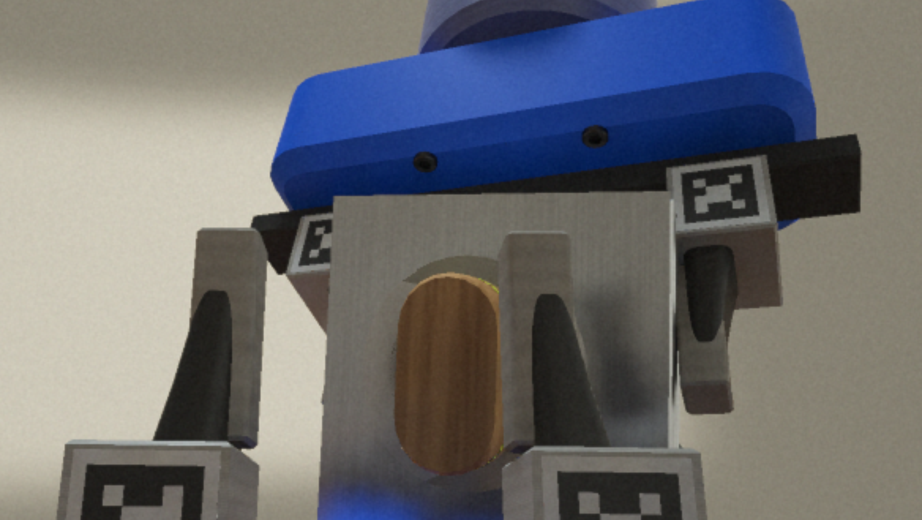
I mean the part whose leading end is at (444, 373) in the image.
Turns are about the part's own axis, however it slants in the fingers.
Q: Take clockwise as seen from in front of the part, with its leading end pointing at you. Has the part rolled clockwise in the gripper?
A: yes
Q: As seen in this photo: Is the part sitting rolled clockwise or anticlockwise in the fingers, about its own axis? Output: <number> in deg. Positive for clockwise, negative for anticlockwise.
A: 6.4
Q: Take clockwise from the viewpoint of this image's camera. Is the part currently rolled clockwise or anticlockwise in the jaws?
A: clockwise
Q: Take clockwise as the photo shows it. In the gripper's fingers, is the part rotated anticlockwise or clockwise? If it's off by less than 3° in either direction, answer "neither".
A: clockwise
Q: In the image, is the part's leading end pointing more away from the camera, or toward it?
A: toward
